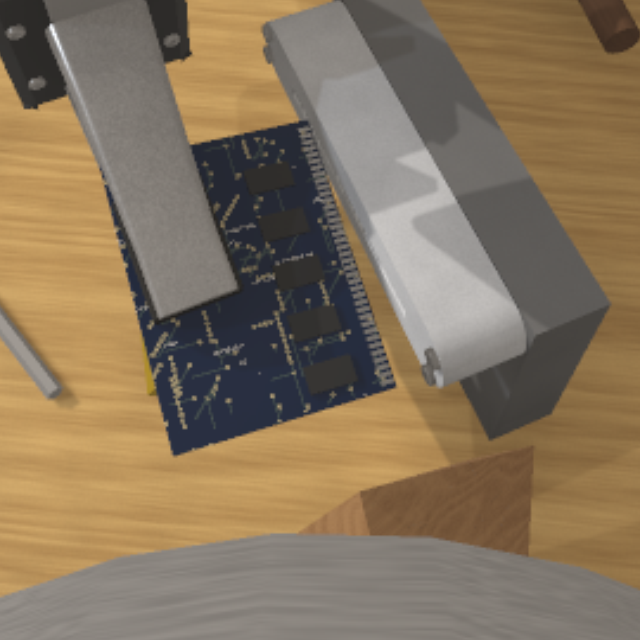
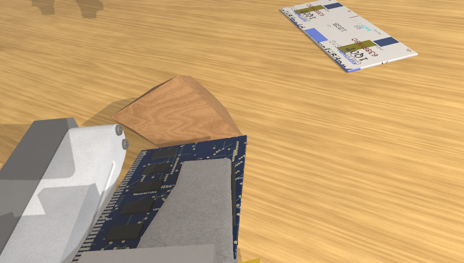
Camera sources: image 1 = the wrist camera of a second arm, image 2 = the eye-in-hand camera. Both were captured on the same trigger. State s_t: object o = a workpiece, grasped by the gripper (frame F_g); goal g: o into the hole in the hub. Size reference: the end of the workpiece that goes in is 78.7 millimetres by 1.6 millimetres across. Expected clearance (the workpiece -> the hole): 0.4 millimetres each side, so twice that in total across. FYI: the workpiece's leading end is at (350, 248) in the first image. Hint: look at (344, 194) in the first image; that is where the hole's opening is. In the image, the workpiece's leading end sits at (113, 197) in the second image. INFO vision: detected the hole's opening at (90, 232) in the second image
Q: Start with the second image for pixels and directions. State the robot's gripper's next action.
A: Swing the workpiece's back end 8° away from the camera, pivoting on its leading end. Roll it 14° counterclockwise, as seen from its back end. Shift the workpiece 14.3 mm down in the image and 9.0 mm towards the camera. Then guide it straight in.
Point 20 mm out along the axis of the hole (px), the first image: (279, 218)
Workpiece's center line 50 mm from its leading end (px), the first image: (173, 293)
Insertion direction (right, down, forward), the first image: [0.92, -0.31, 0.24]
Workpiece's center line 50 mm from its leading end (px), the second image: (219, 184)
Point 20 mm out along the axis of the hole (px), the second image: (136, 229)
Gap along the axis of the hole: 5.7 mm
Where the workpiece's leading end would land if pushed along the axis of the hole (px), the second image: (100, 198)
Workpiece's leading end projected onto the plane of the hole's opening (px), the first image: (369, 240)

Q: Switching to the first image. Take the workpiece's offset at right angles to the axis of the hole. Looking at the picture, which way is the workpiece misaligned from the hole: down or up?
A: Down

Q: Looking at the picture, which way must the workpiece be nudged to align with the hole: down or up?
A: Up
